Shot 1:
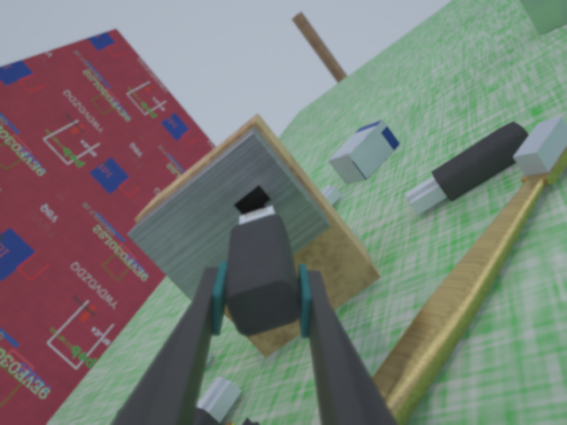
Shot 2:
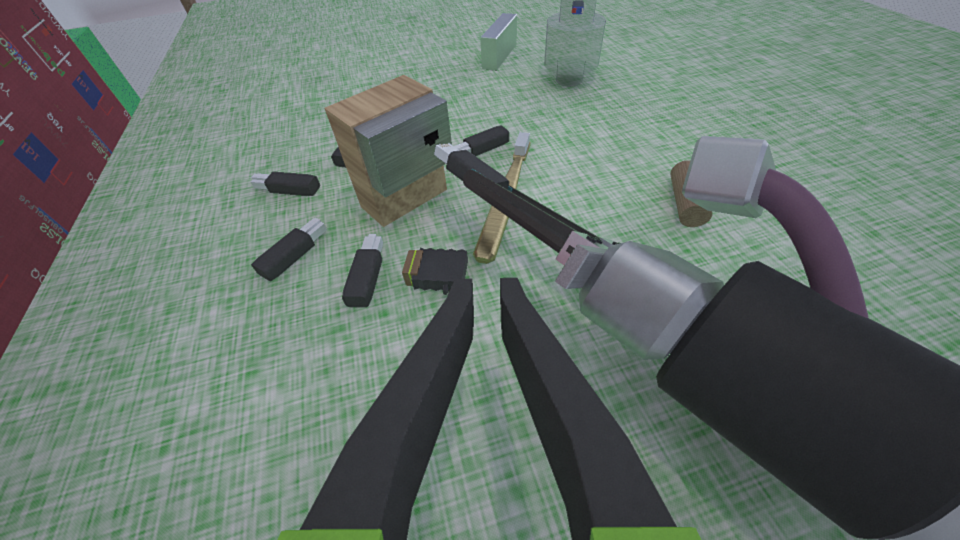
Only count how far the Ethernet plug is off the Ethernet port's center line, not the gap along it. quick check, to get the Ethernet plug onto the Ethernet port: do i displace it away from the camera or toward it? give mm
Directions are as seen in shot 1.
toward the camera, 3 mm

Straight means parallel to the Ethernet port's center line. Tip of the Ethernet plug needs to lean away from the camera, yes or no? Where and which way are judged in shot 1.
Yes

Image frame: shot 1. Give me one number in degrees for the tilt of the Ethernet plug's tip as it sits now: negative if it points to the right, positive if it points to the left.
+3°

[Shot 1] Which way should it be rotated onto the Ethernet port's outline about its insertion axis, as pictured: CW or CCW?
CCW

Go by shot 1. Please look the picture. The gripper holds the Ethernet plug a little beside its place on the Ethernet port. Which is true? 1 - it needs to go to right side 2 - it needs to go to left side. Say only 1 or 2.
2

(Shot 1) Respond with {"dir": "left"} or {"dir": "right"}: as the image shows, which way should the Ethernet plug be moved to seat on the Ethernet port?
{"dir": "left"}

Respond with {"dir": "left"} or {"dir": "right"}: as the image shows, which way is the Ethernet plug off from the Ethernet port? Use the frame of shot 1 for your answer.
{"dir": "right"}
